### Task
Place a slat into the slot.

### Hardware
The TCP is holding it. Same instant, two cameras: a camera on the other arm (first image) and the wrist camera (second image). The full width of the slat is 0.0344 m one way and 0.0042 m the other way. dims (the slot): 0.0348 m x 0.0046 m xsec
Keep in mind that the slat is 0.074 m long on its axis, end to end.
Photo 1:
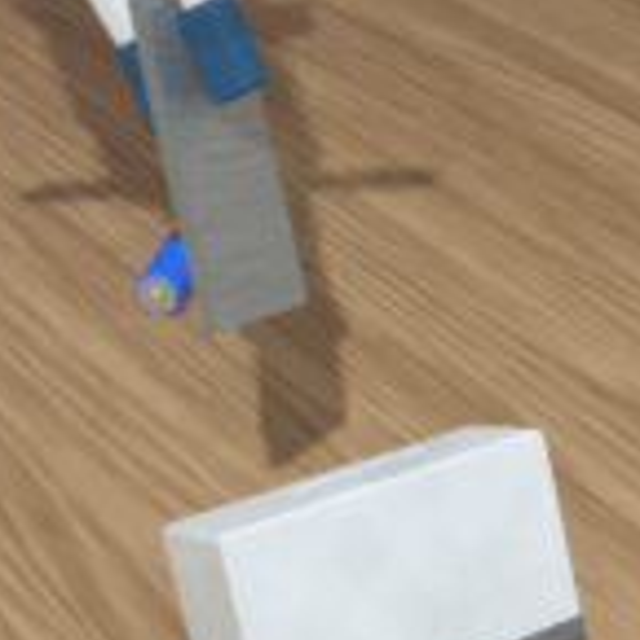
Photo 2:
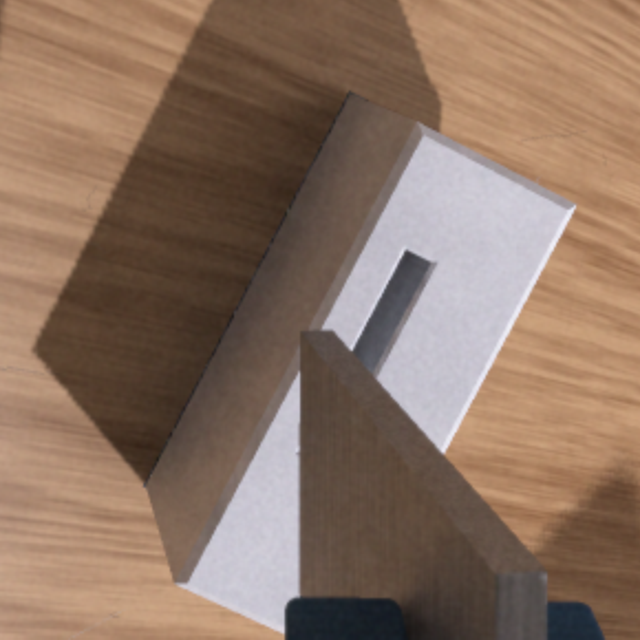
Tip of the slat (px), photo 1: (258, 318)
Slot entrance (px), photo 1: (362, 468)
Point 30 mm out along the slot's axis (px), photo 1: (331, 335)
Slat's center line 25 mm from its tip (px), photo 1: (232, 207)
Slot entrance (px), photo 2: (366, 357)
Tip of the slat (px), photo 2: (315, 462)
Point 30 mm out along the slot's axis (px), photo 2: (423, 419)
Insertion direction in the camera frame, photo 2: [-0.10, -0.11, 0.99]
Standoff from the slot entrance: 0.0365 m
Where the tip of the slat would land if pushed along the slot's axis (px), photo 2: (263, 379)
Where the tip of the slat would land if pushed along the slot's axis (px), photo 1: (295, 478)
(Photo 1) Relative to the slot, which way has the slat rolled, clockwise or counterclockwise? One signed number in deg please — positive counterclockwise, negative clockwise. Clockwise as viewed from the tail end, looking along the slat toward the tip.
28
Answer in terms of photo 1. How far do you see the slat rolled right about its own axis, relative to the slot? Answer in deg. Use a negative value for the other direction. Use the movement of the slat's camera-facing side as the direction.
28
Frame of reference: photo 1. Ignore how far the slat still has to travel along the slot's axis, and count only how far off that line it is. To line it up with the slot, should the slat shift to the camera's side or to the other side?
the camera's side
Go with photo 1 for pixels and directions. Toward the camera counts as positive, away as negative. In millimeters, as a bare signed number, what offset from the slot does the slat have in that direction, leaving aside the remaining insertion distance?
-6.9
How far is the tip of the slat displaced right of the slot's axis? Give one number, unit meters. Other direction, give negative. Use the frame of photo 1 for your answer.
-0.0146
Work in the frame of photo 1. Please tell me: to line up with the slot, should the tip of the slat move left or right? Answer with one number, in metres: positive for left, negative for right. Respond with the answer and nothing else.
-0.0146
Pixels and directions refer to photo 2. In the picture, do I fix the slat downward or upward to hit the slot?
Fix it upward in the picture.
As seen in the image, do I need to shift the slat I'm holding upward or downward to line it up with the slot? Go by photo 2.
upward
